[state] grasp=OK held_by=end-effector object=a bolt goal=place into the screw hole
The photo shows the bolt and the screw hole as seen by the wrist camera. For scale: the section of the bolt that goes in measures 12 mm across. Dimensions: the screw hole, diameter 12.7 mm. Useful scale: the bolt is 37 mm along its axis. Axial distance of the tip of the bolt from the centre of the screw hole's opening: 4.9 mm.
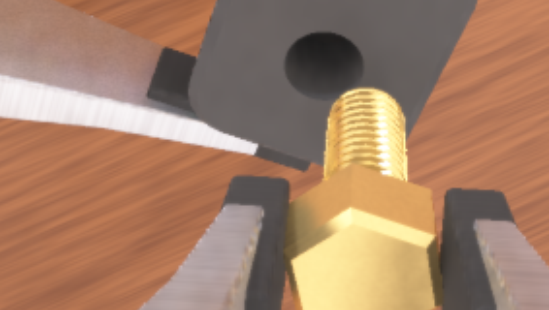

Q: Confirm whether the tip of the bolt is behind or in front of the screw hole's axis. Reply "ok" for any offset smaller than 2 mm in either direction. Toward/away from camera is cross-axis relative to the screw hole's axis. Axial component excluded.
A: Behind
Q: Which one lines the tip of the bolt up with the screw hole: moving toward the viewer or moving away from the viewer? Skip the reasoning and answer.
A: Toward
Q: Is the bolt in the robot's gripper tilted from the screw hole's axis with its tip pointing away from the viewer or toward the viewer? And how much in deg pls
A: 1° away
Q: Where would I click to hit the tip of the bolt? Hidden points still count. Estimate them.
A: (366, 118)
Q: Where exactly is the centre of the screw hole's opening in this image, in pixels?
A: (324, 66)
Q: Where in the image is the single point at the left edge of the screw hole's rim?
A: (284, 64)
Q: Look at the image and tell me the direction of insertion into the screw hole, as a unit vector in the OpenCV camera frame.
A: [0.07, -0.48, 0.87]
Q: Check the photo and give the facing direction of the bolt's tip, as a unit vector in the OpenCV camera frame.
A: [0.07, -0.46, 0.88]
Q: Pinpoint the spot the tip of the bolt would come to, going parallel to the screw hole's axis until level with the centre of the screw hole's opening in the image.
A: (366, 101)
